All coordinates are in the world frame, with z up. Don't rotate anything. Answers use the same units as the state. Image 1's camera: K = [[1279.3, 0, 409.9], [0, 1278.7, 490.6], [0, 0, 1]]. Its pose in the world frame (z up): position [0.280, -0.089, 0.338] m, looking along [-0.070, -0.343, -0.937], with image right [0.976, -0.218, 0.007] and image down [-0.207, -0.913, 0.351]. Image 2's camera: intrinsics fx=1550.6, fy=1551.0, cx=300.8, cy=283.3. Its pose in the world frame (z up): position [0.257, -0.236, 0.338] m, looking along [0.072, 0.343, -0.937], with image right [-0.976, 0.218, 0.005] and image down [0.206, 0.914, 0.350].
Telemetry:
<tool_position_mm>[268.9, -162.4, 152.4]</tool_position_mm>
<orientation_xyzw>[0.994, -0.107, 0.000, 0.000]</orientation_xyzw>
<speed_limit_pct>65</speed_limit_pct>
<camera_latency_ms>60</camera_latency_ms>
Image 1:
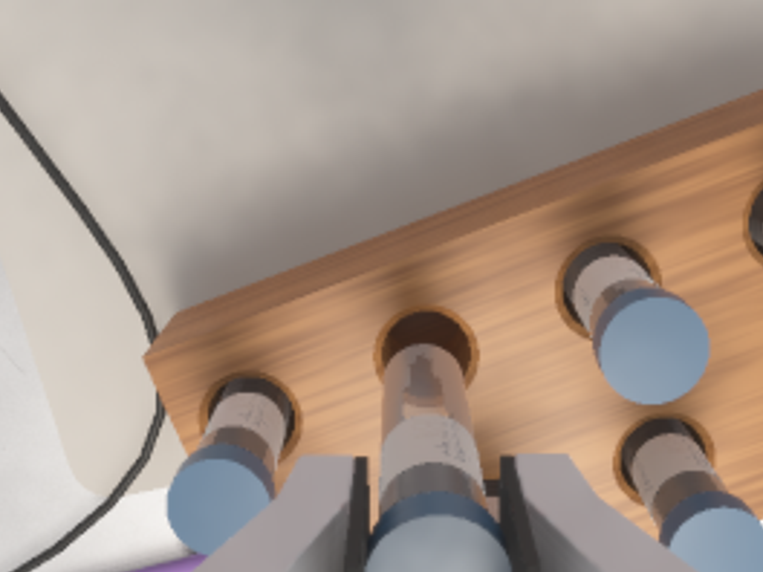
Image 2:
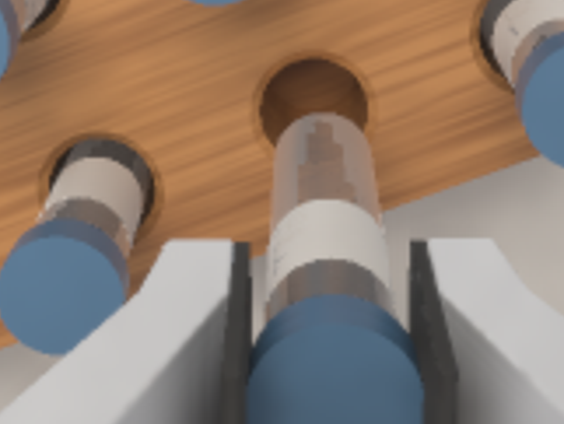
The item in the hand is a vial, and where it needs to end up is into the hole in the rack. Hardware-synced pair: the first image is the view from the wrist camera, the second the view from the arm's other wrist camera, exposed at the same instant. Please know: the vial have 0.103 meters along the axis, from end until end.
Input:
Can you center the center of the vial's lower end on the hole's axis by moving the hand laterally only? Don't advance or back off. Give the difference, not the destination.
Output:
[0.9, -1.6, 0.0]

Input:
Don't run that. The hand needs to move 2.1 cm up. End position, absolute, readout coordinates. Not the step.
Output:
[268.9, -162.4, 173.4]

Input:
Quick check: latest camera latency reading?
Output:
60 ms
